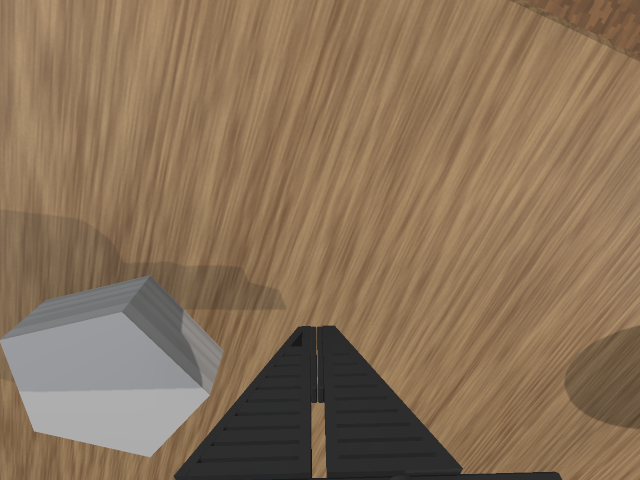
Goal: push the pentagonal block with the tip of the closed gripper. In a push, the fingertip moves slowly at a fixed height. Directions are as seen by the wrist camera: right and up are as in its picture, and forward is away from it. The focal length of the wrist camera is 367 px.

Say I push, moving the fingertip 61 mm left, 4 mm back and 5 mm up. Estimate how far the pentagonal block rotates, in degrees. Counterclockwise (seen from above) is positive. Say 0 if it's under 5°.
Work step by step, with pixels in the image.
The push goes from [316, 333] to [133, 320].
In the image, it goes mostly left.
The center of mass is at [120, 368]. Projected to the push's height, it's at [116, 373].
The push's line passes above the center of mass.
Pushing left, above the center of mass, turns it counterclockwise.
Answer: 28

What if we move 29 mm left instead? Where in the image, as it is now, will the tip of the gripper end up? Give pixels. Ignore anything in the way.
[232, 333]

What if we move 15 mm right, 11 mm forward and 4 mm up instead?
[357, 314]

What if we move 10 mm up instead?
[316, 306]

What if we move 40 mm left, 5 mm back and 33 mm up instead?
[194, 238]
